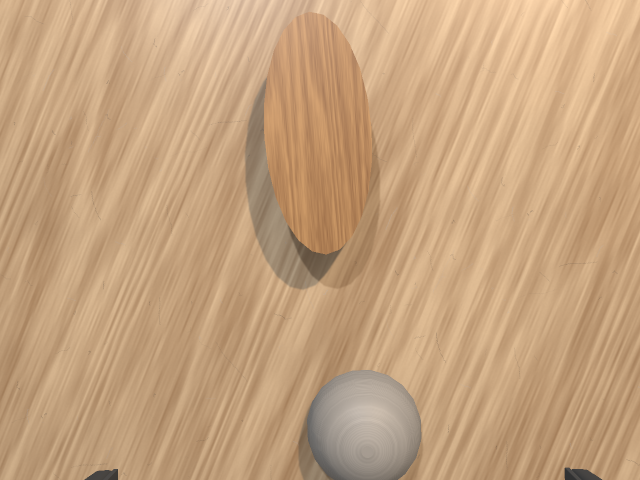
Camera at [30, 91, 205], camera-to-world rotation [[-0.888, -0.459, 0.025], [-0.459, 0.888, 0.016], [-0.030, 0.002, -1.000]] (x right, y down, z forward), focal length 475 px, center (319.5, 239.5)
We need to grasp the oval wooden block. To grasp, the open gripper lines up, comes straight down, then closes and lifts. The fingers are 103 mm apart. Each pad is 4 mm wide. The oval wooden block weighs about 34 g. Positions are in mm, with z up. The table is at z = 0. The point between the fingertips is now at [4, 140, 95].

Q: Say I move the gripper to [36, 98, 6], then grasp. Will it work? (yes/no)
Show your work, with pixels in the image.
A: Open fingertips: [193, 248] and [438, 244]
Their height above the table: 6 mm
Way in: clear.
The fingers overlap it by 12 mm from their tips.
They meet a corner or a slope.
That's too steep for friction to hold.
Answer: no
